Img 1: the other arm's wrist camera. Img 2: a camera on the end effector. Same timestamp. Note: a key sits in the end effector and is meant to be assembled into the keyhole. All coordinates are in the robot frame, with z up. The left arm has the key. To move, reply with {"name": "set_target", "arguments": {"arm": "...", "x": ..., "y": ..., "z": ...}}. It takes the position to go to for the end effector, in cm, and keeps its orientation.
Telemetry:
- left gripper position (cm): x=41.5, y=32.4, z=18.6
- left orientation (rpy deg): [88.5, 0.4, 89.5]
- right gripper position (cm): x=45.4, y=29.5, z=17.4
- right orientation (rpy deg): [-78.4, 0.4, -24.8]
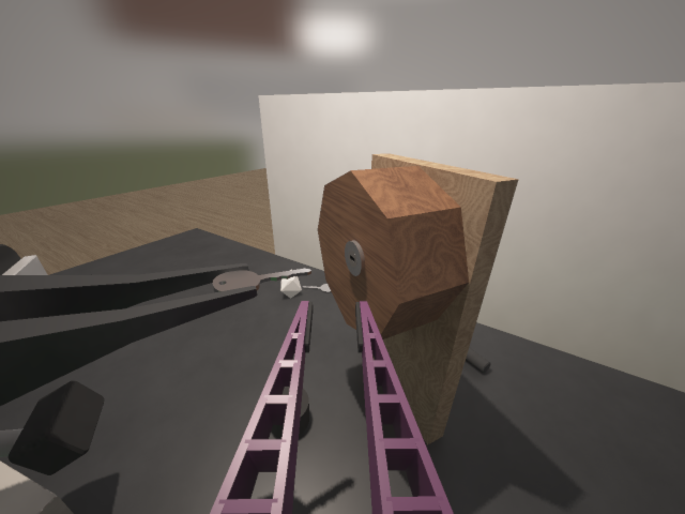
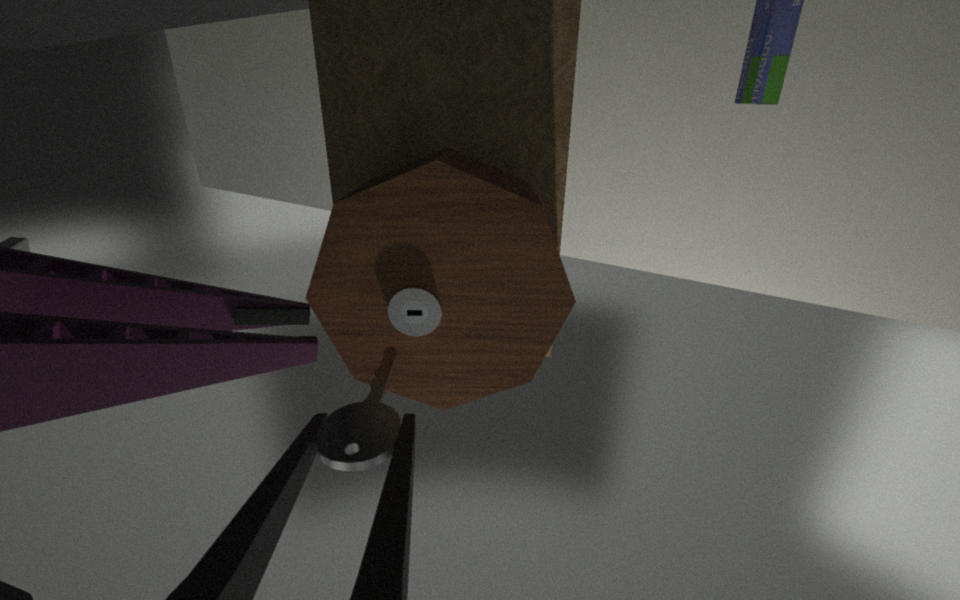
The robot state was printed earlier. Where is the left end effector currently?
x=41.5, y=32.4, z=18.6
